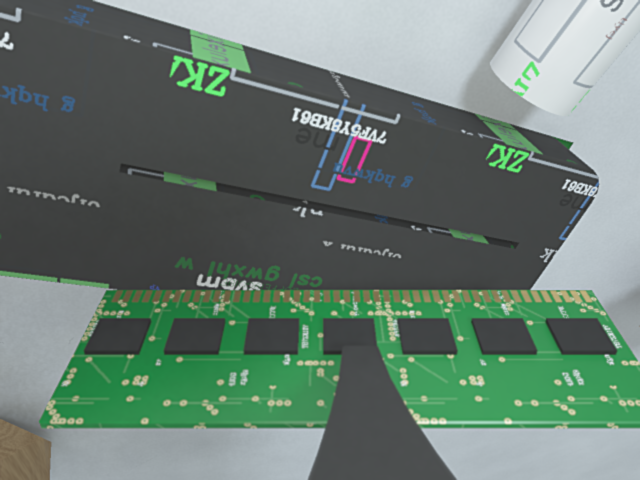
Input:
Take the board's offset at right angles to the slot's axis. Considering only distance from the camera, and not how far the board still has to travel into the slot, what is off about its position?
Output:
It is too far from the camera
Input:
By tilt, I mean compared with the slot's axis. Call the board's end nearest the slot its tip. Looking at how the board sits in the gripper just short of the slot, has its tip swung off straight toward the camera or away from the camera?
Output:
Its tip has swung 8° away from the camera.
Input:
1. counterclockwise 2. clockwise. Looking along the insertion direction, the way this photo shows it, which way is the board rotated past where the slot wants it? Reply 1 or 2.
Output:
1
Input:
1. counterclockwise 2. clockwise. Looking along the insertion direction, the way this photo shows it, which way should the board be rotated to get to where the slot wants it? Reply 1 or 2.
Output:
2
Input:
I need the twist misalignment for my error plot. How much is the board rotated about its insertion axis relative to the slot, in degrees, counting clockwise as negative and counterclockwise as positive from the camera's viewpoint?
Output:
20°
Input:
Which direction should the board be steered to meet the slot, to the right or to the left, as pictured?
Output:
It should be steered to the right.
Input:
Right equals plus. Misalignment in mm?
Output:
-6.2 mm
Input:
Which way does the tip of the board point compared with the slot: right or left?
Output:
Right
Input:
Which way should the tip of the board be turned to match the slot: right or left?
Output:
Left
